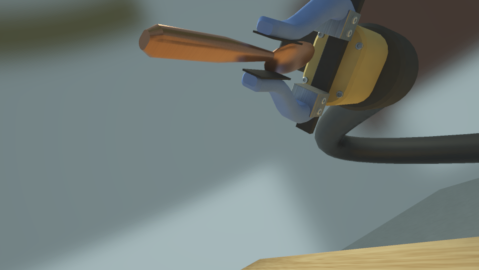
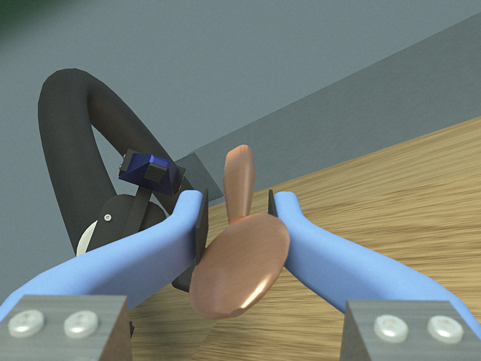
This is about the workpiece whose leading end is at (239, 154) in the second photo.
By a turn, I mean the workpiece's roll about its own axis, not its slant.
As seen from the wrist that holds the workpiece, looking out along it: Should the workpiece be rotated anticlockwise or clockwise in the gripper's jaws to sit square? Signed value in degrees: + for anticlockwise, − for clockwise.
-32

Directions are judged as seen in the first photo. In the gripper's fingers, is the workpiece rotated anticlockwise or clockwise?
Clockwise

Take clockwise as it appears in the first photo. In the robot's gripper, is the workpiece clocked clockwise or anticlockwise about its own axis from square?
Clockwise
